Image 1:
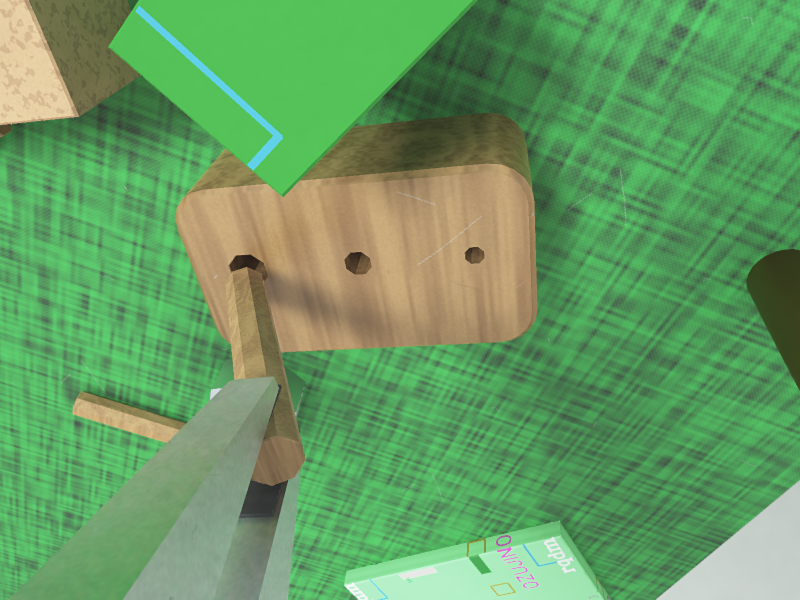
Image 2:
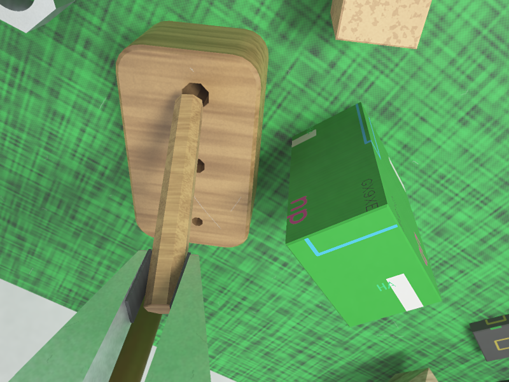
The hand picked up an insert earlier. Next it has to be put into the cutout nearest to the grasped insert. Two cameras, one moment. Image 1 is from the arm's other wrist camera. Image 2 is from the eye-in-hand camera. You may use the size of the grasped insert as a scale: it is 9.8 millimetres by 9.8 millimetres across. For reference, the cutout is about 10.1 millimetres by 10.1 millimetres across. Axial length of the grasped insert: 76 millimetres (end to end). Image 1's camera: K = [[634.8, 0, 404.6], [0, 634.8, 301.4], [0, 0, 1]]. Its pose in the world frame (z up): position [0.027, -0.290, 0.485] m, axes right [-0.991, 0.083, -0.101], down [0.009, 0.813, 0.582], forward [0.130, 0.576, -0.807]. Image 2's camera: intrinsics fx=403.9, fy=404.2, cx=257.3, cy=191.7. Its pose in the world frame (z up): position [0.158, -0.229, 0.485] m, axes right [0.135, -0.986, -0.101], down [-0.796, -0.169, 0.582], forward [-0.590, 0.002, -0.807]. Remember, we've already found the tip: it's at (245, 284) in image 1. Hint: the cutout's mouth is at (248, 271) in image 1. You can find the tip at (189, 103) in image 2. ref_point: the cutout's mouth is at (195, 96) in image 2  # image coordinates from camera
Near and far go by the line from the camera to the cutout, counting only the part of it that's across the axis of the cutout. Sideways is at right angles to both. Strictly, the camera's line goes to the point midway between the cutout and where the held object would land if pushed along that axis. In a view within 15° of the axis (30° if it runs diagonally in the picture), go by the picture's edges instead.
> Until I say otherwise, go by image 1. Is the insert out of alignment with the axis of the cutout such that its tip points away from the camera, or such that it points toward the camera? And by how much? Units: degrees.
Away, 20°
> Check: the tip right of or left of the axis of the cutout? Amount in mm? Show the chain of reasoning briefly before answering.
Tip at (245, 284), cutout at (248, 271)
Gap along the axis ≈ 5.4 mm
Pushed straight in, it lands at (251, 273)
Its miss has a component of 4.2 px right
Scale that way ≈ 3.71 px/mm
Offset = 4.2 / 3.71 = 1.1 mm
Answer: Right, 1.1 mm
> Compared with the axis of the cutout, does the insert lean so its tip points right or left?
Left
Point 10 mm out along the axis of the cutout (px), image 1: (236, 291)
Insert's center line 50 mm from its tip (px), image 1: (261, 381)
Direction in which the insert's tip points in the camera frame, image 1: [-0.28, -0.42, 0.86]
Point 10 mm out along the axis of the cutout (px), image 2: (189, 107)
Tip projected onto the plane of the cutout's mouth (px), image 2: (192, 97)
